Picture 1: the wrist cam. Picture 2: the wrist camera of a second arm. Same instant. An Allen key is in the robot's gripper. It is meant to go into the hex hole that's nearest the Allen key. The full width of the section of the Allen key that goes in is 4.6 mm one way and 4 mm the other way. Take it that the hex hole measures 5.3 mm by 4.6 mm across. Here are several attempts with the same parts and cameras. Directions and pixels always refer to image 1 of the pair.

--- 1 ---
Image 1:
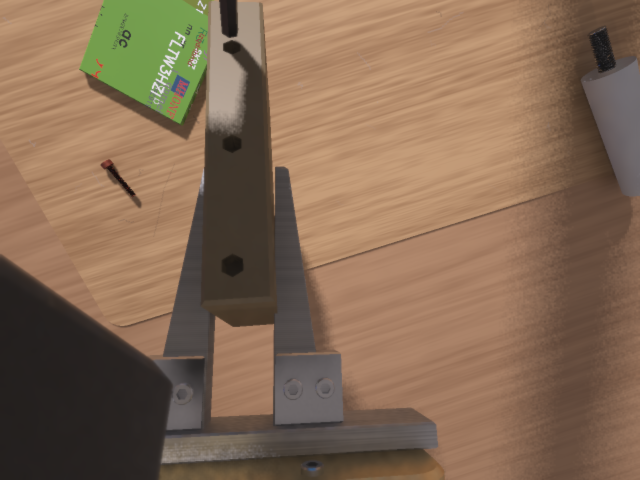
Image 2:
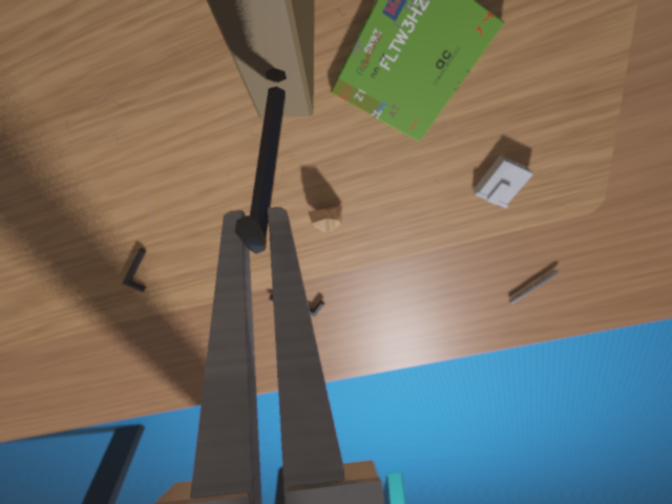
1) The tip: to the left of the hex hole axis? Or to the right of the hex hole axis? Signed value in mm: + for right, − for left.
0.2
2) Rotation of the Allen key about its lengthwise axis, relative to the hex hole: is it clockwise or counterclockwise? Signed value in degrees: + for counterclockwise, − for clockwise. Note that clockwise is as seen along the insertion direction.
-8
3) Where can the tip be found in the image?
(230, 32)
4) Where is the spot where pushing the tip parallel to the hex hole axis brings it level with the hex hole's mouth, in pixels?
(231, 42)

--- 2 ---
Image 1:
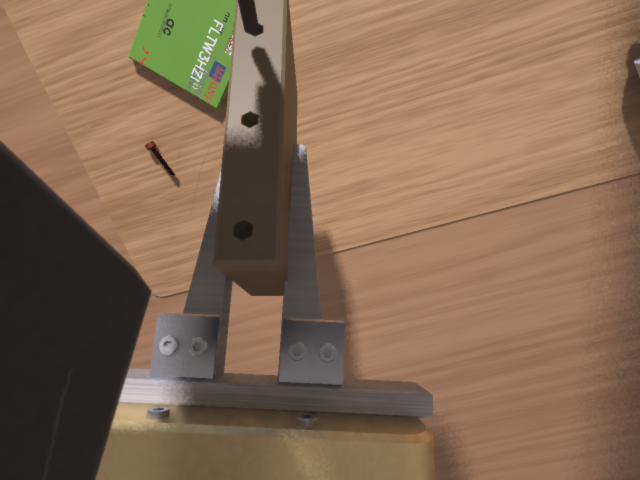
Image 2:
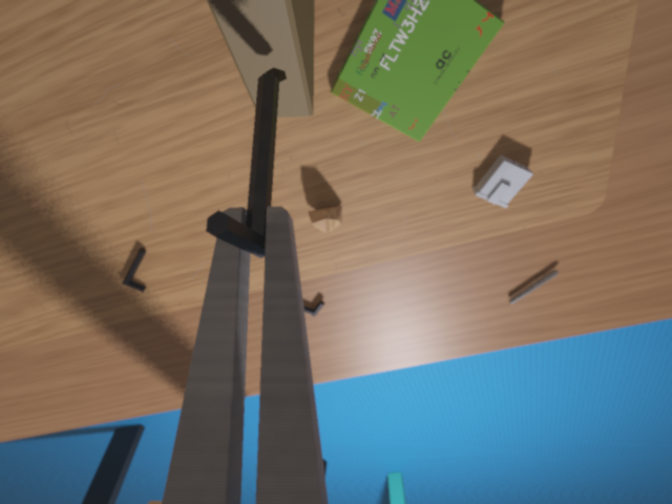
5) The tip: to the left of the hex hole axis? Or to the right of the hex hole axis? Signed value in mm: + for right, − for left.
-1.0
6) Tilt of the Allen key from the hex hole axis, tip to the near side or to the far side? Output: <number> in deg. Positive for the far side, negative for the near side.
2
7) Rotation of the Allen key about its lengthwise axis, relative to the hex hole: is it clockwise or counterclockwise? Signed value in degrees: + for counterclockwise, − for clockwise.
13
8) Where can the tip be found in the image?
(251, 28)
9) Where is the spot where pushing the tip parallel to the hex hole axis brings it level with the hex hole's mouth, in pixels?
(255, 45)

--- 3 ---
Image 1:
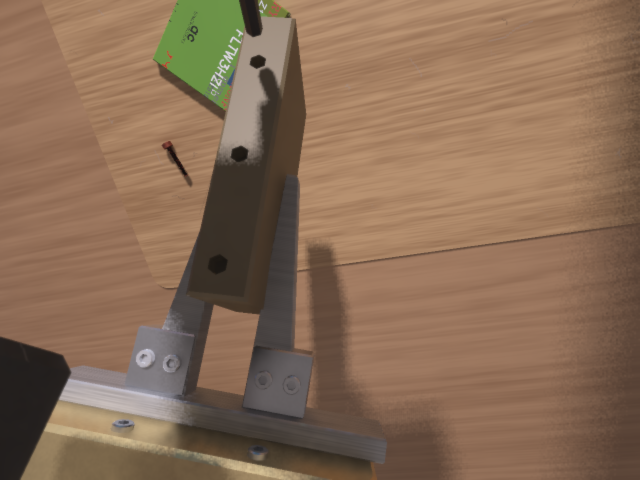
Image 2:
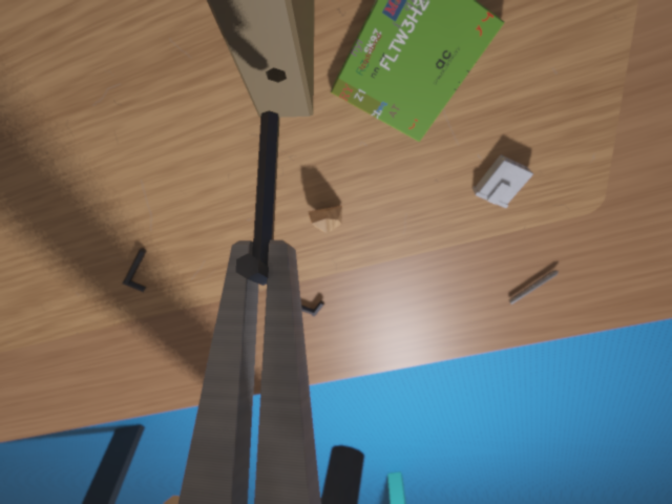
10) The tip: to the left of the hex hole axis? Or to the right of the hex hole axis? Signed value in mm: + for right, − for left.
1.3
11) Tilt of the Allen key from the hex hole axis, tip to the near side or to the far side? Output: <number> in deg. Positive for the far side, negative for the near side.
-1
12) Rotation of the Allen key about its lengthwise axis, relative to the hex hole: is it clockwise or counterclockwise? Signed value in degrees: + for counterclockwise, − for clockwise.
-3
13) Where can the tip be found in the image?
(254, 31)
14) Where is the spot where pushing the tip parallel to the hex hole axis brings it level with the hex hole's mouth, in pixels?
(261, 60)

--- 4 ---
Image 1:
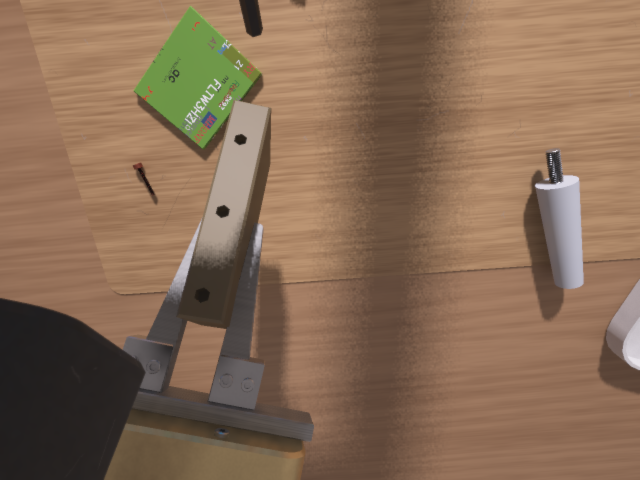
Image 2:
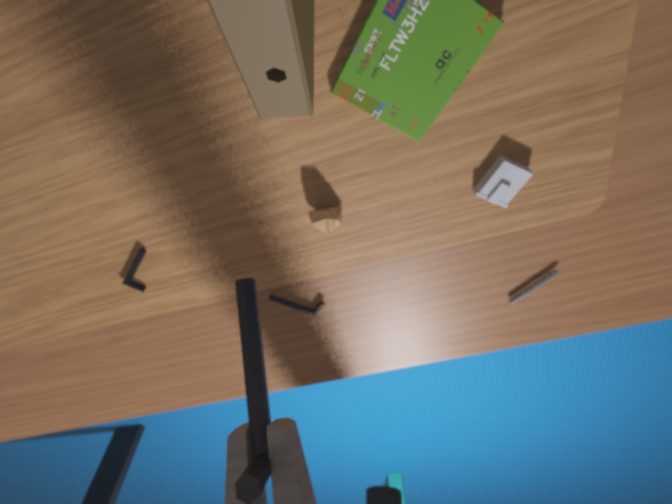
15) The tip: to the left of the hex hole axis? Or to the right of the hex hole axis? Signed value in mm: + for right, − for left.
7.2
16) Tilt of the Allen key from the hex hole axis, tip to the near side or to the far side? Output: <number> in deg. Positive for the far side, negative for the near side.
-2
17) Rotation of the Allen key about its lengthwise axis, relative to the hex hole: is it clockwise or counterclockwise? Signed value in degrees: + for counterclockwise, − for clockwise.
-2
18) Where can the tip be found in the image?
(254, 31)
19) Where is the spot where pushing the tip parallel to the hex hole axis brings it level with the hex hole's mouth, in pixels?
(258, 133)

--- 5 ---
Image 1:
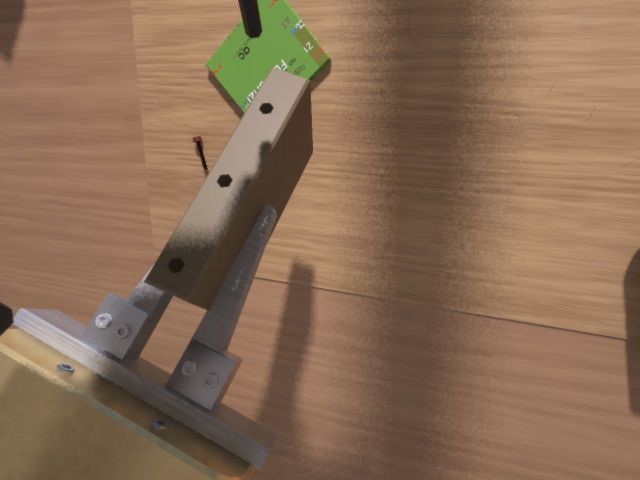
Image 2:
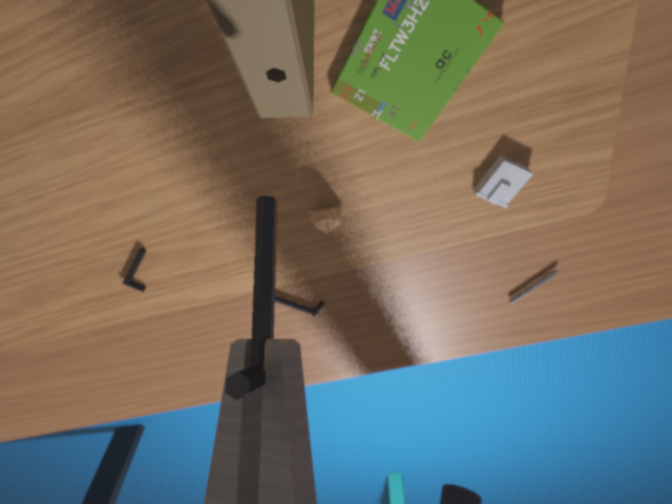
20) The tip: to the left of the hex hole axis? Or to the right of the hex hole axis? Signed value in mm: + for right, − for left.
1.1
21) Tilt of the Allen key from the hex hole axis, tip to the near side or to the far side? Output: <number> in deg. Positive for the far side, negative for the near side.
-1
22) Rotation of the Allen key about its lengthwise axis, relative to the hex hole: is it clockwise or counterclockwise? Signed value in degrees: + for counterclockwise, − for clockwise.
4
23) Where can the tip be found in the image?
(254, 33)
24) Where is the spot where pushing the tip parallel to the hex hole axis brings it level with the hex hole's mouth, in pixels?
(269, 108)
